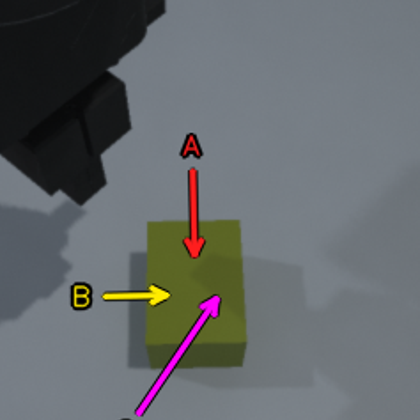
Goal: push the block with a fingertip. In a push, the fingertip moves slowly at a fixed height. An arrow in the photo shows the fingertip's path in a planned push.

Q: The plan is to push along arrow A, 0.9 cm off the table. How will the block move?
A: It slides along with almost no turn.
